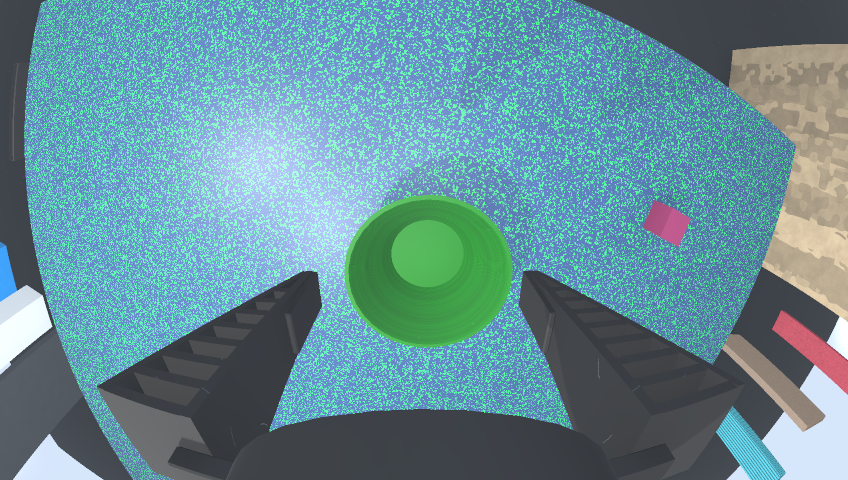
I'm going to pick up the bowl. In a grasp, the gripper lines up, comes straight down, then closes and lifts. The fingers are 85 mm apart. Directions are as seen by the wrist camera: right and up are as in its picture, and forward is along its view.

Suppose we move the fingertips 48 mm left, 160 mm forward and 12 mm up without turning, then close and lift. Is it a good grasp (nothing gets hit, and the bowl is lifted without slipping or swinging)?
No.
